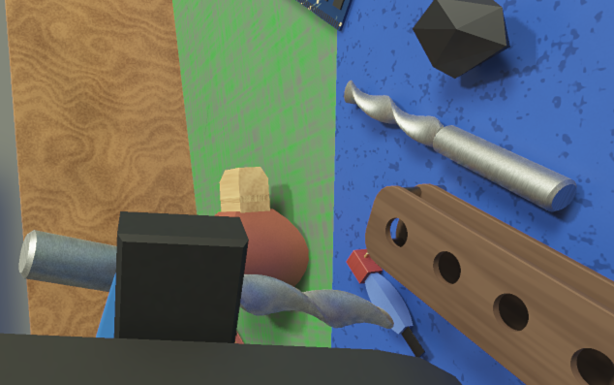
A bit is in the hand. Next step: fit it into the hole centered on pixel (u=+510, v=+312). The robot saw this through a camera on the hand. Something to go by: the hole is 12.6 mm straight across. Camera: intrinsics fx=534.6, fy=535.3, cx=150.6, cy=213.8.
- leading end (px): [380, 317]
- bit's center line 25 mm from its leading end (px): [323, 306]
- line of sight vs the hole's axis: 41 degrees
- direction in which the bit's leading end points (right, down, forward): [0.90, 0.21, 0.39]
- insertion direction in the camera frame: [0.95, -0.07, 0.29]
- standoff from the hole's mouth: 36 mm
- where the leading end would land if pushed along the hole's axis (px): [464, 304]
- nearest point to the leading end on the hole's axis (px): [420, 326]
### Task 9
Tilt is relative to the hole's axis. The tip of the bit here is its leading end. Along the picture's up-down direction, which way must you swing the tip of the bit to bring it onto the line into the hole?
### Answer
Upward
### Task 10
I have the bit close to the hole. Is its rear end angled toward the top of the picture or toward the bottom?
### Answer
Top
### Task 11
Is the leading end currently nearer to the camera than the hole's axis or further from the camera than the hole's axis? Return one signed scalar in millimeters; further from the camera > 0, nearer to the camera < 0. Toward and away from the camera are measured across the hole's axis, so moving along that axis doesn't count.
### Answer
17
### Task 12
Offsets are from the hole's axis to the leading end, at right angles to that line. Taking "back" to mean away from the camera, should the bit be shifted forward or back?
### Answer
forward
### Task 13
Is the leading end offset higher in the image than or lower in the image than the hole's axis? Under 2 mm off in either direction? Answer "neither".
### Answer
higher
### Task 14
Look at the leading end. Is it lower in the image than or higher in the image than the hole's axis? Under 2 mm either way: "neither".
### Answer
higher
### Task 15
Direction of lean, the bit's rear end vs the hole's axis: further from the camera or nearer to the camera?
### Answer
nearer
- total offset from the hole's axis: 17 mm
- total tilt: 17 degrees
